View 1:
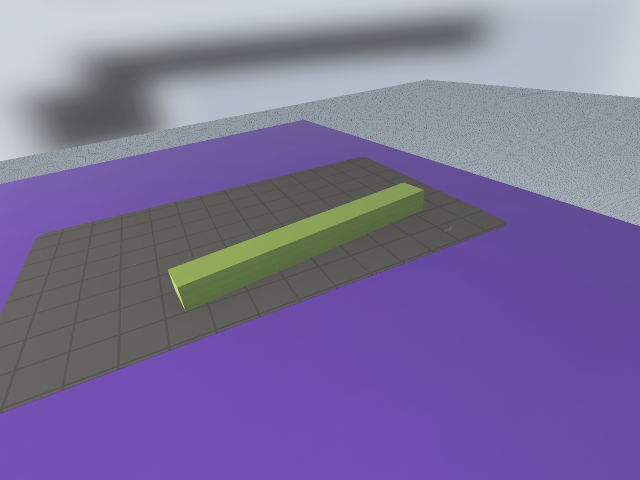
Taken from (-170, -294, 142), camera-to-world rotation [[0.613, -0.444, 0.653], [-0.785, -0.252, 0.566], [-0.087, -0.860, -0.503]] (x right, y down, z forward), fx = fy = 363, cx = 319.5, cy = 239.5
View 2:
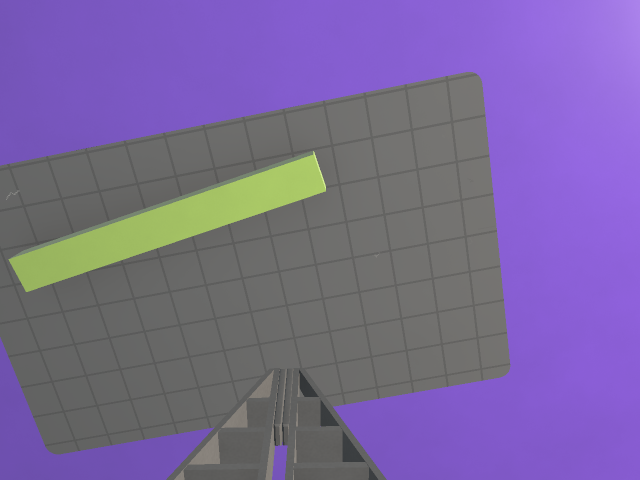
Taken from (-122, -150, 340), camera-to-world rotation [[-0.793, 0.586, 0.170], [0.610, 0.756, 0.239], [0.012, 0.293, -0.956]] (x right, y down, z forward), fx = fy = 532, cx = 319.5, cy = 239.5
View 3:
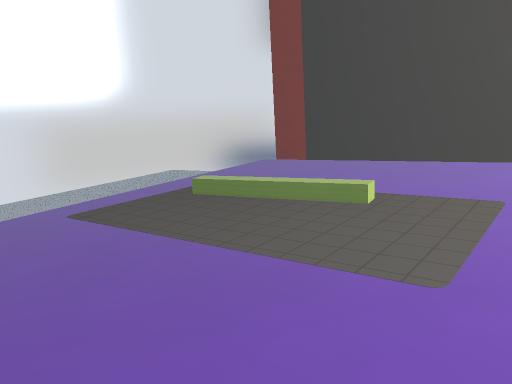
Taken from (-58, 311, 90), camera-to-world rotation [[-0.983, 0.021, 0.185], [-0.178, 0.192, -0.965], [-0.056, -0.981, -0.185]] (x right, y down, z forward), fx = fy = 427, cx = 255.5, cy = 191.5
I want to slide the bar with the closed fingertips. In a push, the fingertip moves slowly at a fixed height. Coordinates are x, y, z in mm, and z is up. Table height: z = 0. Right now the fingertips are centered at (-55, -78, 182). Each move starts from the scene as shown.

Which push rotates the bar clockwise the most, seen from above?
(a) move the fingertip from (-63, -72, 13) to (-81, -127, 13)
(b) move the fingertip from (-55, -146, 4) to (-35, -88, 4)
(b)
